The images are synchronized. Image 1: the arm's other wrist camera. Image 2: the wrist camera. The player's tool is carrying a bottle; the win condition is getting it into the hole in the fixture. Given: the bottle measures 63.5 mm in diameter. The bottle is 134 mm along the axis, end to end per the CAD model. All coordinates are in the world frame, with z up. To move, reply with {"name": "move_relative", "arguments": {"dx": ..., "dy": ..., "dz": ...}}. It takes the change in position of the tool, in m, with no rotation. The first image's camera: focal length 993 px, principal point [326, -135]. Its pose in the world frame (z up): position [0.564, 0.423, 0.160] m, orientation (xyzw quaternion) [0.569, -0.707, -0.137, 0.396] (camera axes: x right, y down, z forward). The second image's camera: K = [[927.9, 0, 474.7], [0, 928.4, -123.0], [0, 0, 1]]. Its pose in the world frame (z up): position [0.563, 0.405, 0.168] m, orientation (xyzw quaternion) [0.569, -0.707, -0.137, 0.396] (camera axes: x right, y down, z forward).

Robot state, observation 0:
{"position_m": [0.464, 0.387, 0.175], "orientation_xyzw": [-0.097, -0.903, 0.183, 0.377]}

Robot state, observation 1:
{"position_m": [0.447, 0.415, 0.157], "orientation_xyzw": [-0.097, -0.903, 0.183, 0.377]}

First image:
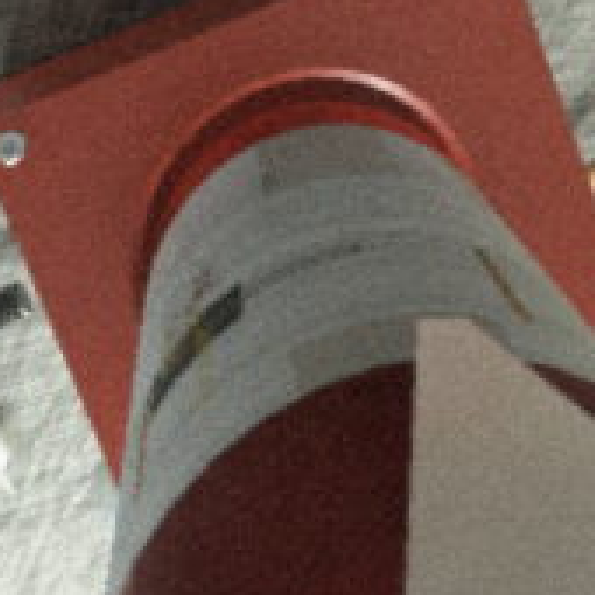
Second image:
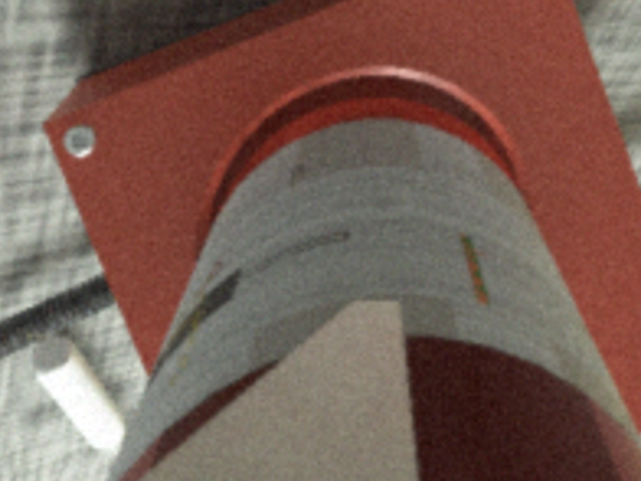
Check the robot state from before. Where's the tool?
[0.447, 0.415, 0.157]
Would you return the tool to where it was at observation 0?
{"name": "move_relative", "arguments": {"dx": 0.017, "dy": -0.028, "dz": 0.018}}
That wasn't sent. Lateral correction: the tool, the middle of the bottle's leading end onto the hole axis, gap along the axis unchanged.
{"name": "move_relative", "arguments": {"dx": 0.000, "dy": -0.001, "dz": 0.000}}
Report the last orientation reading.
[-0.097, -0.903, 0.183, 0.377]
